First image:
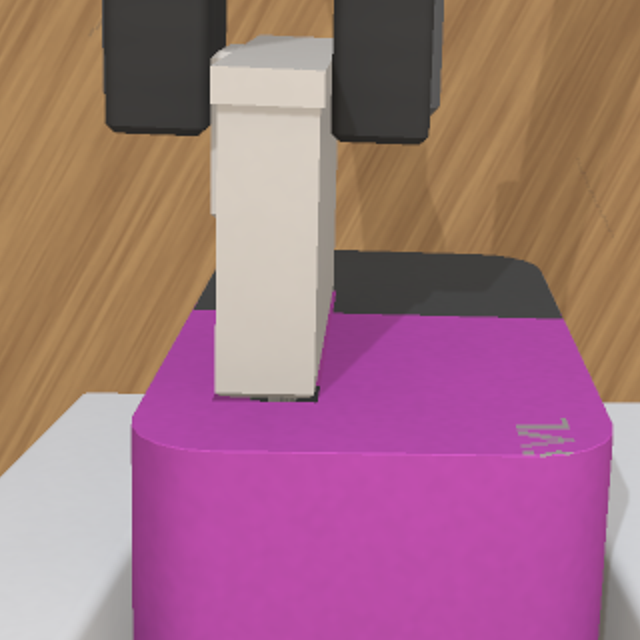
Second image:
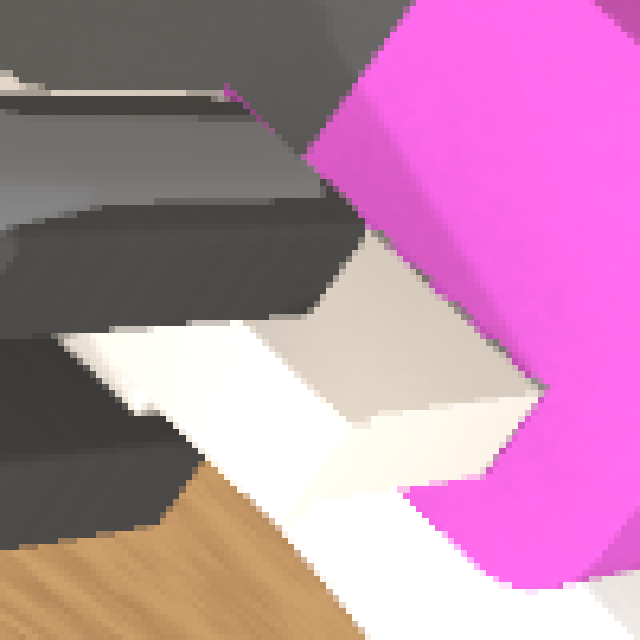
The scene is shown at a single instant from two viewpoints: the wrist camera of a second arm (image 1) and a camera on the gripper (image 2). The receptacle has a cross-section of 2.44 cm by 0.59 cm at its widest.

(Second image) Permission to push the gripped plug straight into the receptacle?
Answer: Yes. It's lined up and straight, so push it straight in.
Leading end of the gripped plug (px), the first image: (282, 336)
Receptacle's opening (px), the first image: (283, 338)
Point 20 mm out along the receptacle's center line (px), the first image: (288, 31)
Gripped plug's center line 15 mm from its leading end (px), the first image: (286, 108)
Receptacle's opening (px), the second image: (353, 278)
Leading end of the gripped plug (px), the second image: (353, 281)
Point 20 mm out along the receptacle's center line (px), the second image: (109, 294)
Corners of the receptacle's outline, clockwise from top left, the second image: (226, 84), (549, 389), (484, 477), (164, 172)
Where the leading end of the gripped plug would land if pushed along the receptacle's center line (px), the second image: (355, 281)
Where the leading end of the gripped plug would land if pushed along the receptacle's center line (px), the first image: (282, 338)
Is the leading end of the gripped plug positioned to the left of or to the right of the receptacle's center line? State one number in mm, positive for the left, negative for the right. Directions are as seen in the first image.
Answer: 0.0
